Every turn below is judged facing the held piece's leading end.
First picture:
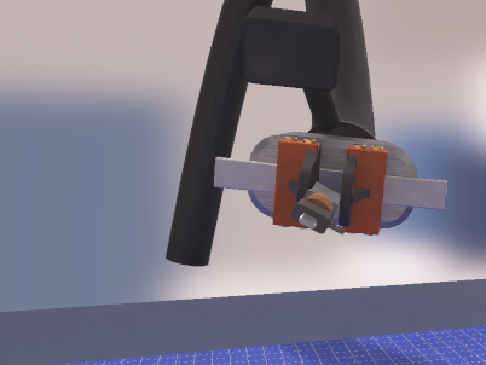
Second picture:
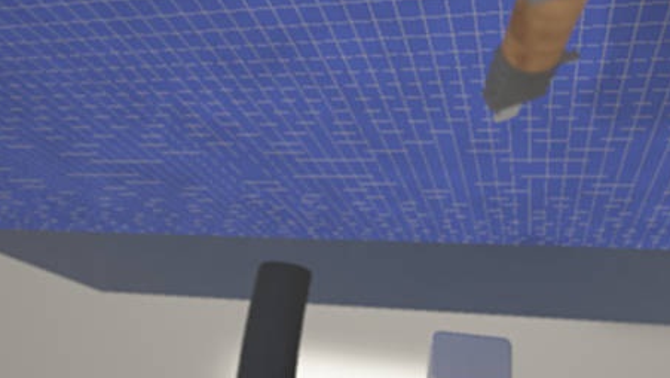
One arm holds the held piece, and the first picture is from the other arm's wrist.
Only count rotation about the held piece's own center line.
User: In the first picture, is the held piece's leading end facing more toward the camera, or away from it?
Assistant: Toward
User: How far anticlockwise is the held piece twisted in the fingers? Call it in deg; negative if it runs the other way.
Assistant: -22
